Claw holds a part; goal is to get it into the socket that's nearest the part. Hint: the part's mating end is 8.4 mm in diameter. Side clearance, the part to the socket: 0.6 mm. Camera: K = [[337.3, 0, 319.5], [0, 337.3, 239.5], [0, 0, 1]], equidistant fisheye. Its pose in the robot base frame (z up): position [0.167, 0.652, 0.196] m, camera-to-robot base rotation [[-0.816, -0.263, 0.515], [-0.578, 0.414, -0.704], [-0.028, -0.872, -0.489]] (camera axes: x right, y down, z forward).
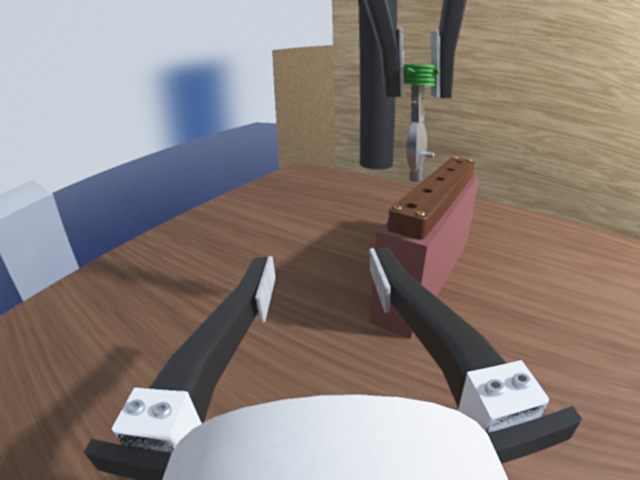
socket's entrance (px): [410, 205]
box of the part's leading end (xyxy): [409, 178, 421, 181]
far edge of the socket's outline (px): [411, 203]
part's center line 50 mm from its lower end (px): [417, 105]
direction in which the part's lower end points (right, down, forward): [0.06, 0.88, 0.47]
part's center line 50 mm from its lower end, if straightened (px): [420, 105]
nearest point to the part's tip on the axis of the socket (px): [413, 177]
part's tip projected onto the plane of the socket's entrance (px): [413, 208]
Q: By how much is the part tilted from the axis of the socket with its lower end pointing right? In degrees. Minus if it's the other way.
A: 1.8
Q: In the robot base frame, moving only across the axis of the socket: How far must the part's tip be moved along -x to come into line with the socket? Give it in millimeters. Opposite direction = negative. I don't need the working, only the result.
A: -3
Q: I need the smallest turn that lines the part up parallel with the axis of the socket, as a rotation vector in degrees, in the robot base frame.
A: [0, -2, 0]
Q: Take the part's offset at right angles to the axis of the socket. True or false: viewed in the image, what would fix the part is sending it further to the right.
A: False
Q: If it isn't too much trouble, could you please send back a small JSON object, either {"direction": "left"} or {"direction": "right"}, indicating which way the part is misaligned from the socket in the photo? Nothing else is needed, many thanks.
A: {"direction": "right"}
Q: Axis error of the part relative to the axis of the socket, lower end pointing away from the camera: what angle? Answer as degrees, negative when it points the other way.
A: -0.4
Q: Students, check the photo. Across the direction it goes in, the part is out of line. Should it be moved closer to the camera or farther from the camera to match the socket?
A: Farther
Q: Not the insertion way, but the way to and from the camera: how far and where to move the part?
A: 4 mm farther from the camera
